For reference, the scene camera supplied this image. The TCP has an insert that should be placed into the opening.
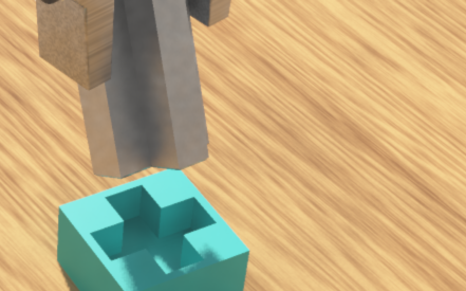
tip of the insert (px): [152, 160]
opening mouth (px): [153, 228]
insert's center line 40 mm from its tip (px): [128, 15]
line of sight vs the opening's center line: 47°
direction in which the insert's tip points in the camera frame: [0.15, 0.93, 0.34]
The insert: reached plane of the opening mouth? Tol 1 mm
no
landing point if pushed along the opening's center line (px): [147, 218]
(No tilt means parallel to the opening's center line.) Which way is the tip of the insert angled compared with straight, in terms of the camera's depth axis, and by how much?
Toward the camera, 26°
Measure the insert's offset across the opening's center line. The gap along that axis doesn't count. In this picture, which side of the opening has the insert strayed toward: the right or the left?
It has strayed toward the left.
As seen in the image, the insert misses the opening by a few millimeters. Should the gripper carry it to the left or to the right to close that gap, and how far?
To the right, 2.0 mm
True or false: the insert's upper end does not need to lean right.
false
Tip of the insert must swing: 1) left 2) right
1
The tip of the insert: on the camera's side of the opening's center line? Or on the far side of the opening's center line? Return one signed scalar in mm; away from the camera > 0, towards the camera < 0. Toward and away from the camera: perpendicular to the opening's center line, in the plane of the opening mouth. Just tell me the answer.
3.6
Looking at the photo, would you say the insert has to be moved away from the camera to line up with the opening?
No
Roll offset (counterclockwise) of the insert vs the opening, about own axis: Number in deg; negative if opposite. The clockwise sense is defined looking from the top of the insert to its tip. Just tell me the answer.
14
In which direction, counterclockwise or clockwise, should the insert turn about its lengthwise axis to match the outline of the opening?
clockwise
